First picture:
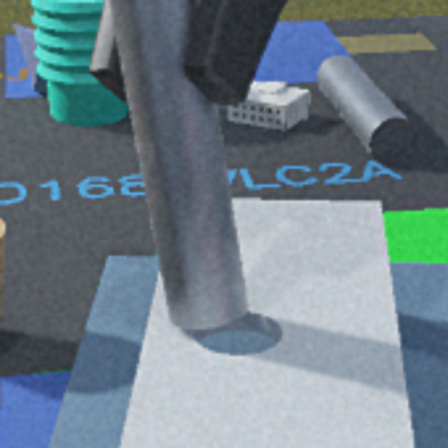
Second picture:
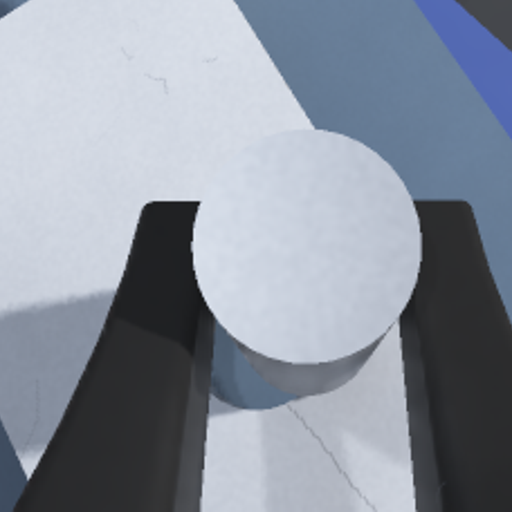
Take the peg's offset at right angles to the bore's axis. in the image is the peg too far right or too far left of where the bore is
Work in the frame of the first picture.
too far left
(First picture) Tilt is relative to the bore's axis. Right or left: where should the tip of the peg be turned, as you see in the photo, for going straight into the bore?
left
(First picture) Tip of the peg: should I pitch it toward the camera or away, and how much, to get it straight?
Away, 7°
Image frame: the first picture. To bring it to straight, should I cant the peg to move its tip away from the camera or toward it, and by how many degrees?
Tip away from the camera, 7°
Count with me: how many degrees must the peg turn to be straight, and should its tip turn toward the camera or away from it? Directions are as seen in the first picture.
7 degrees, away from the camera.
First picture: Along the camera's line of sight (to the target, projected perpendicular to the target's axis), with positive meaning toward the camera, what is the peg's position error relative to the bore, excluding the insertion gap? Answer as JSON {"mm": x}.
{"mm": -3.0}
